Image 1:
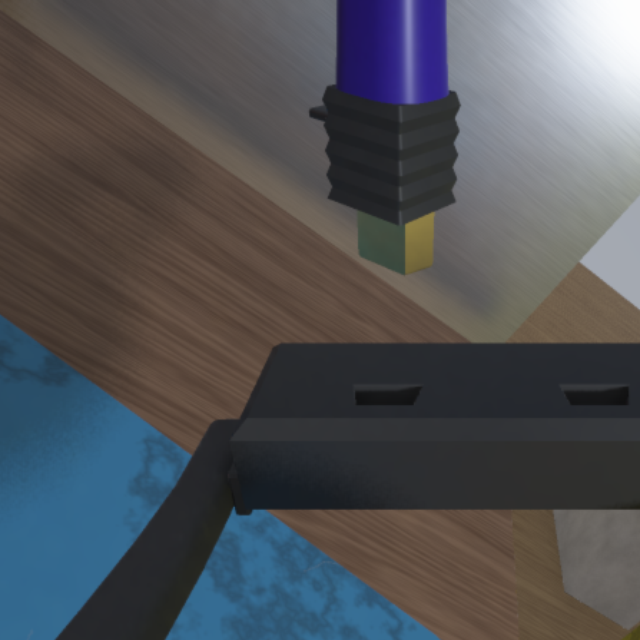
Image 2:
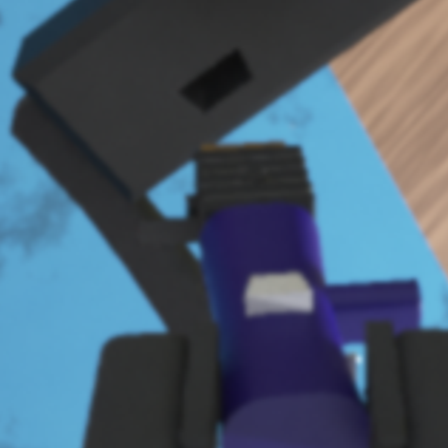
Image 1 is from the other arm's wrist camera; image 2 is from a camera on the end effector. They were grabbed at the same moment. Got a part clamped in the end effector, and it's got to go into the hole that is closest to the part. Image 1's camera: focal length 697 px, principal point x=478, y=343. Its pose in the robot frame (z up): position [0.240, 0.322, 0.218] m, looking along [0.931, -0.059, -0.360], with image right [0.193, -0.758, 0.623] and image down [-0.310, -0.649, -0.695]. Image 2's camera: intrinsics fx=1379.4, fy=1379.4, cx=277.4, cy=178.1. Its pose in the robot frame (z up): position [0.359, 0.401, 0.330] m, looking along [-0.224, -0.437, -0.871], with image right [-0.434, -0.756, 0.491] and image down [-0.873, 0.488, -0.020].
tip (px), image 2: x=243, y=158
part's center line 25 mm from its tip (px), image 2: x=263, y=264
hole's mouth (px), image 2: x=217, y=83
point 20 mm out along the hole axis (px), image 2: x=217, y=150
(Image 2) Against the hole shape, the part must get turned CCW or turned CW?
CCW
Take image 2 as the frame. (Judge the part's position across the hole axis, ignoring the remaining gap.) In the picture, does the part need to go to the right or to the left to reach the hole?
It needs to go to the left.
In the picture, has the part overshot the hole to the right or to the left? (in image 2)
It has overshot to the right.
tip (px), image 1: x=392, y=260
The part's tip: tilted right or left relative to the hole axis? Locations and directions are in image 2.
left
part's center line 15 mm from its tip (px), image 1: x=392, y=147
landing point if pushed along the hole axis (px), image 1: x=402, y=400
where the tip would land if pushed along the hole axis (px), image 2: x=239, y=80
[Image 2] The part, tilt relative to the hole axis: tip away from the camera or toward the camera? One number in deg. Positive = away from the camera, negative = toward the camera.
1
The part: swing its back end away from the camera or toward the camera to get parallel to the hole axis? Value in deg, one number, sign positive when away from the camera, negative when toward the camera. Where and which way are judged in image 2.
1
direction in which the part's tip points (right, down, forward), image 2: [-0.10, -0.45, 0.89]
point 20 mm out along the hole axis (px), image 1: x=376, y=275
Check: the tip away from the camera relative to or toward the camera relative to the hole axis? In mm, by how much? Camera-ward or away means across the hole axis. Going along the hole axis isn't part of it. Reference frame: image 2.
0 mm
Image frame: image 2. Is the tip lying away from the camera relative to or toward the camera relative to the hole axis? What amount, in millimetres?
0 mm
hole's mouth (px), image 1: x=386, y=394
